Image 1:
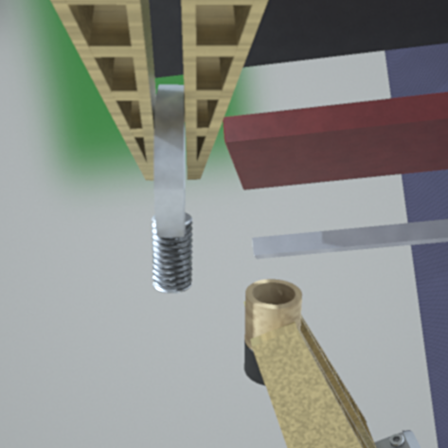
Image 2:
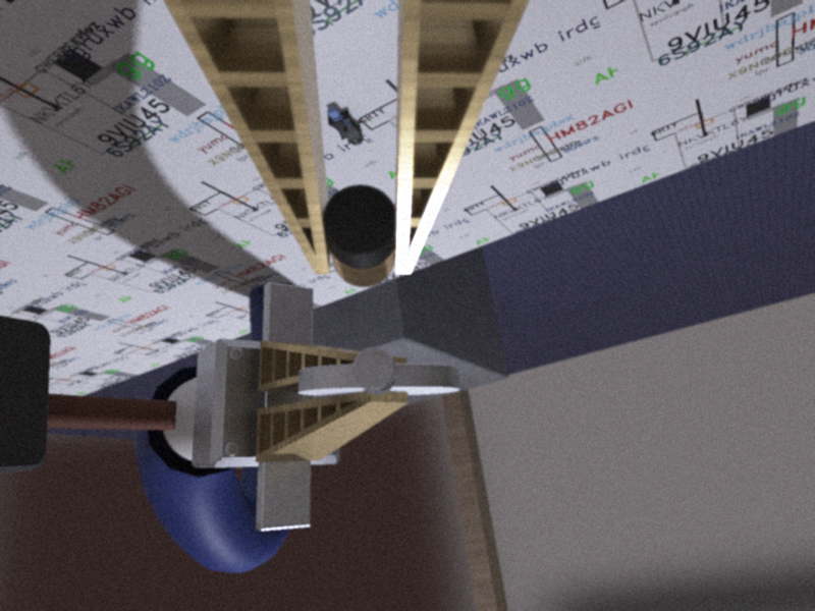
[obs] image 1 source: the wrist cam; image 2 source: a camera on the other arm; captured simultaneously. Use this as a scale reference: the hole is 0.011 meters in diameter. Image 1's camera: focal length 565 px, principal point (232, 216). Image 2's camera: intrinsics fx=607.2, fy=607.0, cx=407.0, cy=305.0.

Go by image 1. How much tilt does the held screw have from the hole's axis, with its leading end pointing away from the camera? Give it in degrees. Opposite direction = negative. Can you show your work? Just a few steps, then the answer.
Leading end at (172, 284)
30 mm back along its center line: (172, 170)
If it were straight, that would be at (168, 172)
The difference has a component of 1.4 px away from the camera
At about 1.44 px/mm, that's 1.4 / 1.44 = 1.0 mm
Its tail end leans asin(1.0 / 30) = 2° that way, so its leading end points towards the camera
=> -2
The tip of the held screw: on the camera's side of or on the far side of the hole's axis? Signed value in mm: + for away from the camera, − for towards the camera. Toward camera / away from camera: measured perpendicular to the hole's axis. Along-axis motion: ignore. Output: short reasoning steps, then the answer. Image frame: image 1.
Image 1: leading end at (172, 284), hole at (273, 293)
Image 2: leading end at (374, 368), hole at (363, 257)
Let g be the gap along the axis, d the offset away from image 1's camera, and s the offset to the right in image 1
s ≈ -25.6 mm
In image 1 it looks 0.8 mm out along the axis: 0.86 g + 0.51 d + 0.05 s = 0.8
In image 2 it looks -0.1 mm across the axis (right is positive): 1.0 d + 0.02 s = -0.1
Solving: g = 2.2 mm, d = 0.4 mm
=> 0.4
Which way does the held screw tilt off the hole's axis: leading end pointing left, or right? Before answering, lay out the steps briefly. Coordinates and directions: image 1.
Leading end at (172, 284)
30 mm back along its center line: (172, 170)
If it were straight, that would be at (168, 172)
The difference has a component of 3.6 px right
At about 4.31 px/mm, that's 3.6 / 4.31 = 0.8 mm
Its tail end leans asin(0.8 / 30) = 2° that way, so its leading end points left
=> left
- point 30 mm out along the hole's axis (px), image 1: (278, 181)
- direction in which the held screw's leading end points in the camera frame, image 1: [-0.03, 0.93, 0.37]
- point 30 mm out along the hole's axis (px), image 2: (367, 291)
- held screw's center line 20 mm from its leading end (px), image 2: (377, 376)
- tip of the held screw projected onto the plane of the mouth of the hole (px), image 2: (373, 366)
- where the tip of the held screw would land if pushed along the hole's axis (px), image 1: (173, 292)
